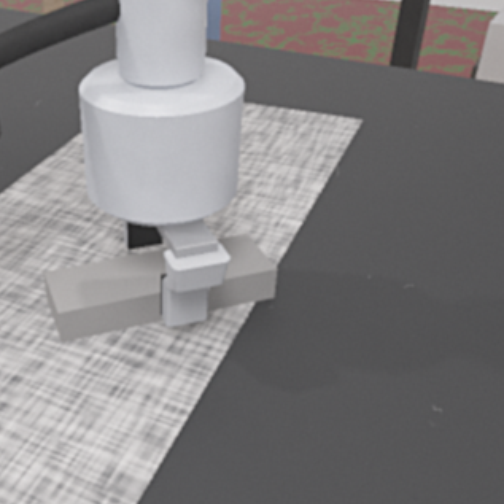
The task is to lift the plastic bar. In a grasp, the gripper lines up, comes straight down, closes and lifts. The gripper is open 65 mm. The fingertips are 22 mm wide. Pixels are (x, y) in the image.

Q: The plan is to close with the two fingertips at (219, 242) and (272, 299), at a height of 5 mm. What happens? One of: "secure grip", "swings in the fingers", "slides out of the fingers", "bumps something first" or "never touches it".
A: secure grip
